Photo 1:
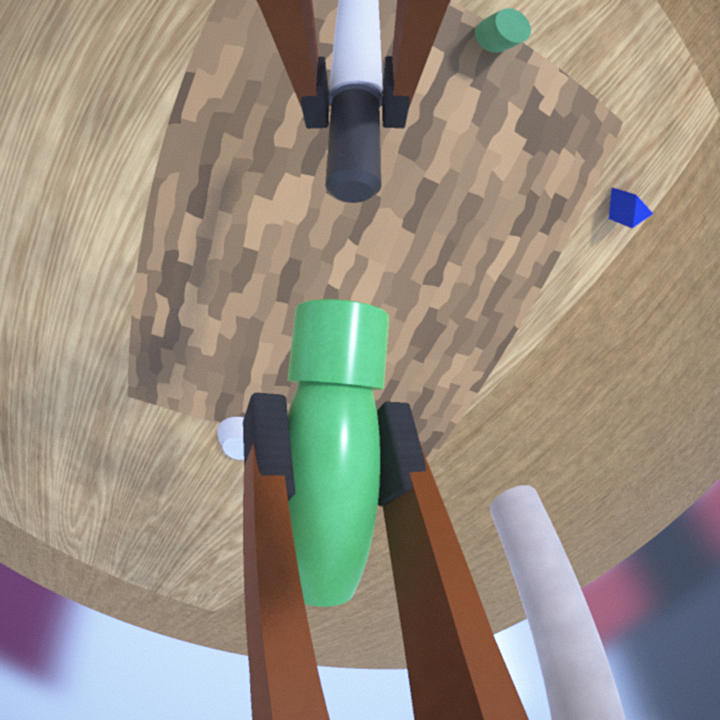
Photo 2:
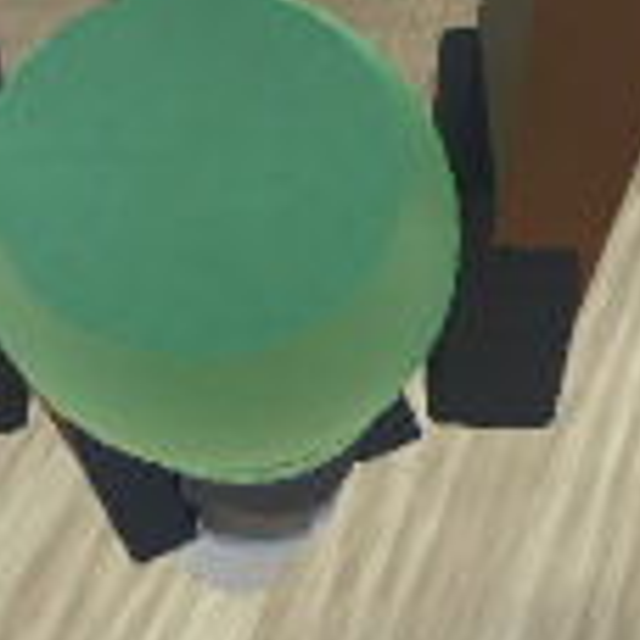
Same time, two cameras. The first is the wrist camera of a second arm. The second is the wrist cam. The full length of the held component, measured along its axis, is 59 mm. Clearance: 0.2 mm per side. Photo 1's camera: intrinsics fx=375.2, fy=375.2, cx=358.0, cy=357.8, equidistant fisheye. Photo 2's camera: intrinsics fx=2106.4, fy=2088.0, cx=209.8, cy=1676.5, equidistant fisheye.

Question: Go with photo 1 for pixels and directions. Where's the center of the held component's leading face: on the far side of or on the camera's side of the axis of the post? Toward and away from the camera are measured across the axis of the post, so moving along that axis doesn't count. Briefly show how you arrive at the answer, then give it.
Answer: Leading end at (342, 312), post at (353, 192)
Gap along the axis ≈ 31.4 mm
Pushed straight on, it lands at (345, 184)
Its miss has a component of 7.6 px towards the camera
Scale that way ≈ 2.33 px/mm
Offset = 7.6 / 2.33 = 3.3 mm
Final answer: camera's side
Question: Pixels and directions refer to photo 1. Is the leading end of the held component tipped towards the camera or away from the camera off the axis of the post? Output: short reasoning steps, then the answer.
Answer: Leading end at (342, 312)
50 mm back along its center line: (322, 552)
If it were straight, that would be at (339, 556)
The difference has a component of 2.5 px away from the camera
At about 1.7 px/mm, that's 2.5 / 1.7 = 1.5 mm
Its tail end leans asin(1.5 / 50) = 2° that way, so its leading end points towards the camera
Final answer: towards
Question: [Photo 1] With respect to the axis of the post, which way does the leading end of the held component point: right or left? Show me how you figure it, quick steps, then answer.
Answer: Leading end at (342, 312)
50 mm back along its center line: (322, 552)
If it were straight, that would be at (339, 556)
The difference has a component of 17.2 px left
At about 4.9 px/mm, that's 17.2 / 4.9 = 3.5 mm
Its tail end leans asin(3.5 / 50) = 4° that way, so its leading end points right
Final answer: right
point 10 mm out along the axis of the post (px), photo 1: (352, 227)
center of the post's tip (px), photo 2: (272, 429)
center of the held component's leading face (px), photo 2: (242, 337)
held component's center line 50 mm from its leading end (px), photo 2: (206, 208)
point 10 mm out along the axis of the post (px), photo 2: (277, 413)
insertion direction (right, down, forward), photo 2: [-0.01, -0.46, 0.89]
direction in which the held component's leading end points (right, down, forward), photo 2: [0.04, -0.51, 0.86]
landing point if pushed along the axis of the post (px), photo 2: (232, 401)
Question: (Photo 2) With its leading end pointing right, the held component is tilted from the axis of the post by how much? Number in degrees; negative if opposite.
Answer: 3
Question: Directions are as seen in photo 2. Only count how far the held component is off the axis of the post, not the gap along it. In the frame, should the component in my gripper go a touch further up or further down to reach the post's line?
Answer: down
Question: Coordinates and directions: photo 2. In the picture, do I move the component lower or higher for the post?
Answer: Move it lower in the picture.
